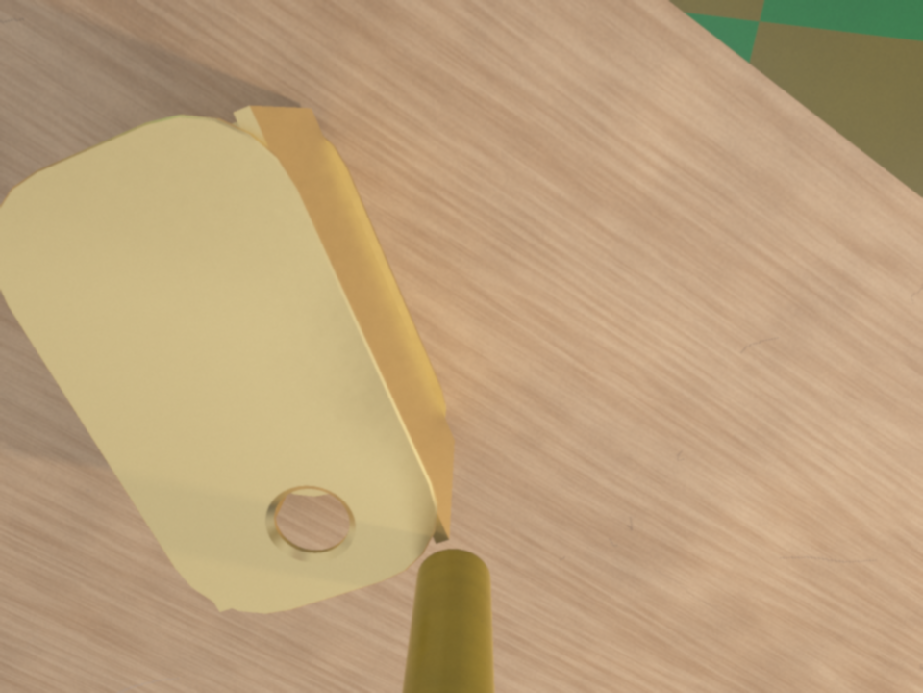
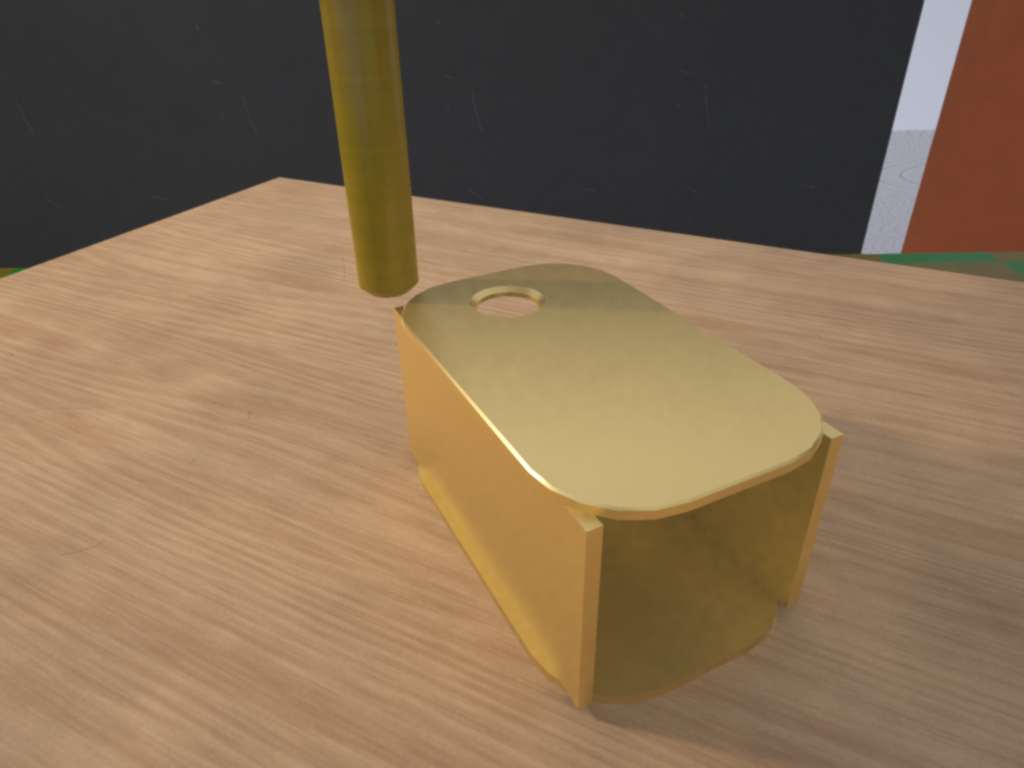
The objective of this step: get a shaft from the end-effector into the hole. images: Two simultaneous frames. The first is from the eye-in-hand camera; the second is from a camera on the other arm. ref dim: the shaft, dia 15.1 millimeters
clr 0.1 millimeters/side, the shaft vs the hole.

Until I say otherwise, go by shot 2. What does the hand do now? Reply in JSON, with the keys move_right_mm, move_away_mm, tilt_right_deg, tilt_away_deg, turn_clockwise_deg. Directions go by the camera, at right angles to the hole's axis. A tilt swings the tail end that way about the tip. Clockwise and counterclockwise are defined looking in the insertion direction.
{"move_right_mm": 28.8, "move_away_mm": -11.4, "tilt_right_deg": 0, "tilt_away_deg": 0, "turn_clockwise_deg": 0}
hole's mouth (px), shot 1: (310, 525)
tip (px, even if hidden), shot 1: (454, 573)
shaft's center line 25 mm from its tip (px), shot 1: (449, 670)
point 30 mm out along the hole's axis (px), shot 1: (266, 638)
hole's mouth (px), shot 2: (507, 300)
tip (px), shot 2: (389, 288)
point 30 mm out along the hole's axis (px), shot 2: (504, 176)
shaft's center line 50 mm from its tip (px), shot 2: (365, 74)
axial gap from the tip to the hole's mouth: 0.2 mm
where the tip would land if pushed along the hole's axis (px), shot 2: (389, 289)
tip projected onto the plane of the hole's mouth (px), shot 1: (454, 572)
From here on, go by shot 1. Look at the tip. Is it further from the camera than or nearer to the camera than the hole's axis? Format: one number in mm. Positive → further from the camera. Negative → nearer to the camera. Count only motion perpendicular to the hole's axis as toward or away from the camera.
5.0
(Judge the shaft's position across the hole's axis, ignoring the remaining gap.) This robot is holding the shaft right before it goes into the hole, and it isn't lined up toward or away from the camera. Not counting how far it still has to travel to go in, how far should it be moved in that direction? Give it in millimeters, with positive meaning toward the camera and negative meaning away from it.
+5.0 mm
